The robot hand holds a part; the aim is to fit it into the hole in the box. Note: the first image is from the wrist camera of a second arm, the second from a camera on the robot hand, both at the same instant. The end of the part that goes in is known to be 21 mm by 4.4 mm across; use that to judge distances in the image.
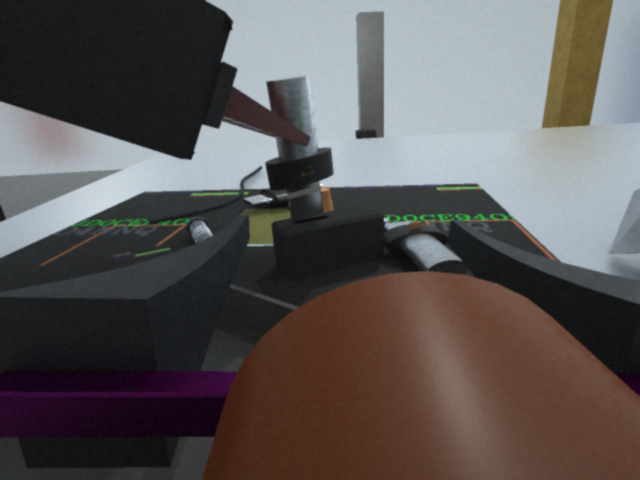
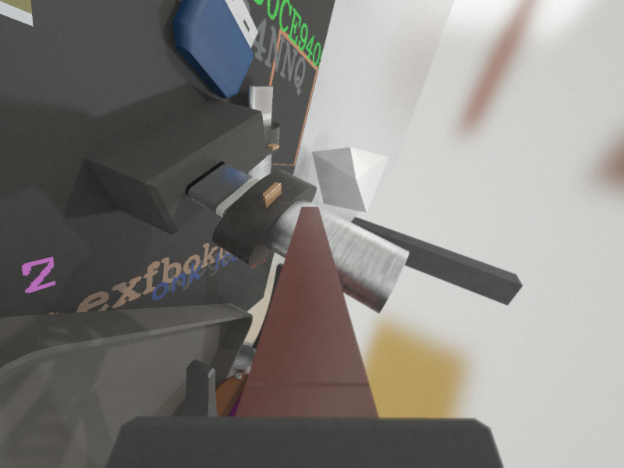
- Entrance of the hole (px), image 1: (311, 219)
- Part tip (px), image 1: (307, 215)
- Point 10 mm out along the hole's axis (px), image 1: (309, 203)
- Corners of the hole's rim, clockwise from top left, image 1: (292, 221), (325, 215), (329, 217), (295, 224)
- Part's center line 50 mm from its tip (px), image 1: (295, 130)
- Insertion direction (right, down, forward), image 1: [0.05, 0.93, 0.36]
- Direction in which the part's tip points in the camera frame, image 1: [0.10, 0.88, 0.45]
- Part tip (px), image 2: (208, 179)
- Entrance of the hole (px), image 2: (207, 178)
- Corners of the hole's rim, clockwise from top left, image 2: (184, 187), (223, 159), (226, 170), (188, 199)
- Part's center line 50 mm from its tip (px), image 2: (320, 240)
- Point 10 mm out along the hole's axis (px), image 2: (227, 185)
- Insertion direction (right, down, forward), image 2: [-0.90, -0.36, 0.26]
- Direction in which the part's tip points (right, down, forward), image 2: [-0.85, -0.46, 0.27]
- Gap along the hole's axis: 2.5 mm
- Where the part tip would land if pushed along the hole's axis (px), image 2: (203, 177)
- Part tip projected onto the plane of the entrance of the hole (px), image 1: (308, 219)
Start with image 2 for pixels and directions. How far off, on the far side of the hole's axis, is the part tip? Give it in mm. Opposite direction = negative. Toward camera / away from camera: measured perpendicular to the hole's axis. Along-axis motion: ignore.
-1.8
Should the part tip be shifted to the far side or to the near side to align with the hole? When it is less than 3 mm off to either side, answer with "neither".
neither
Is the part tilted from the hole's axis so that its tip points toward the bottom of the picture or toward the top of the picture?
Up
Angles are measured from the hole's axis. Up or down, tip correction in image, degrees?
Down 7°
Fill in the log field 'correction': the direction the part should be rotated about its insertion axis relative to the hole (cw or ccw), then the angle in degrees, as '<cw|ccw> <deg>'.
cw 5
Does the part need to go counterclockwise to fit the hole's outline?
No
